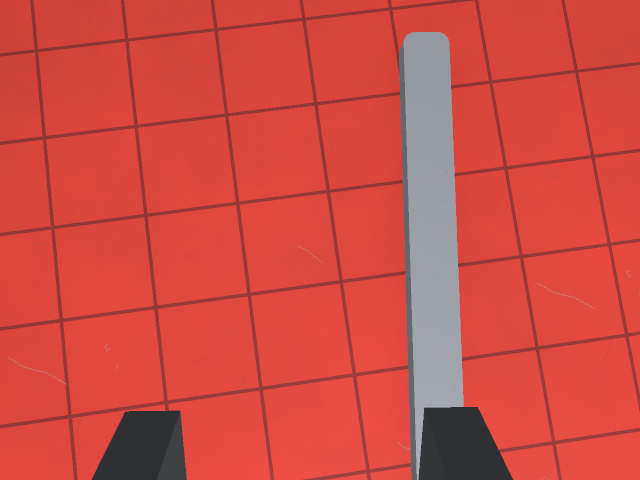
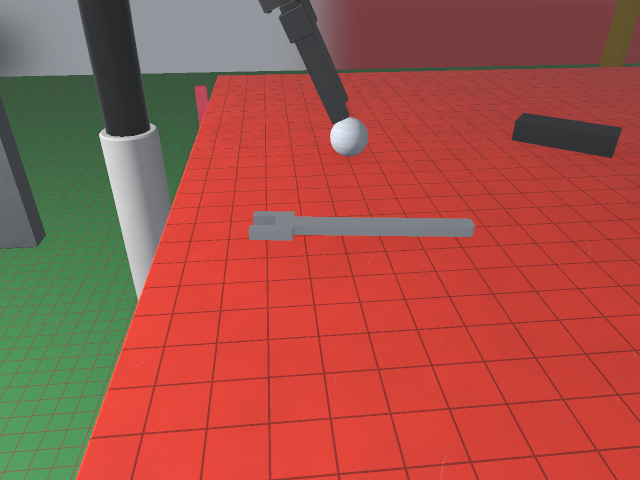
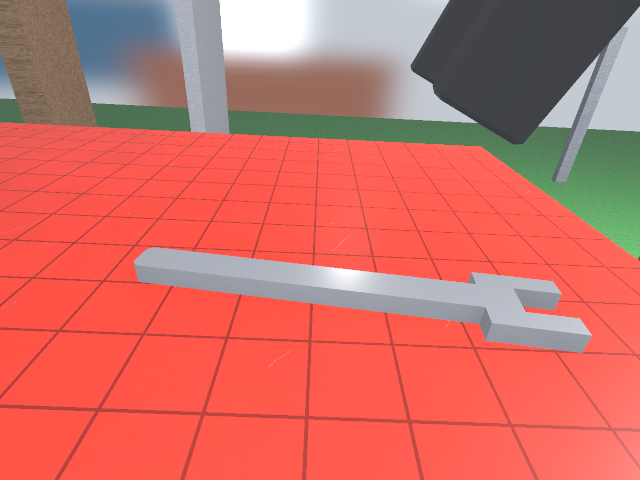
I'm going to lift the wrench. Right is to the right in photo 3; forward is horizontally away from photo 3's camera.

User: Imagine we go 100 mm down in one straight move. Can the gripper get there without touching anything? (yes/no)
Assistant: yes
